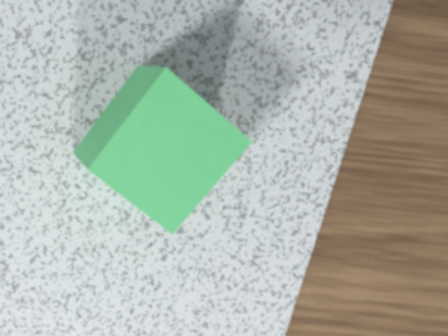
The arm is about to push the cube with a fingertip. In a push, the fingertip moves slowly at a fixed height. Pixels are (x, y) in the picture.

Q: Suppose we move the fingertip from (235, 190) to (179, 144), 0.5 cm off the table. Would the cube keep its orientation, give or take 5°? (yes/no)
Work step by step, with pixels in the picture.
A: In the picture, it goes mostly left.
The center of mass is at (154, 147). Projected to the push's height, it's at (144, 142).
The push's line passes above the center of mass.
Pushing left, above the center of mass, turns it counterclockwise.
Answer: no
